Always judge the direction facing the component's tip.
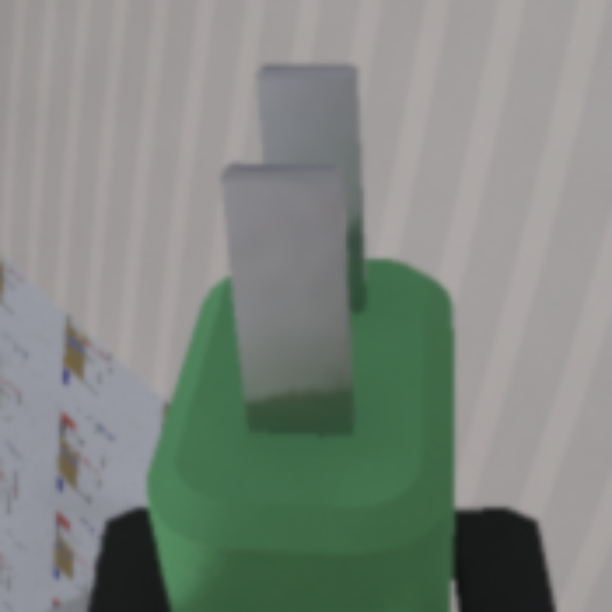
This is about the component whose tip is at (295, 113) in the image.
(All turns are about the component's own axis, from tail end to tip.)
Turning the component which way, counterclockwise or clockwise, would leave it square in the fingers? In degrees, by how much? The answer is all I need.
5.3 degrees counterclockwise
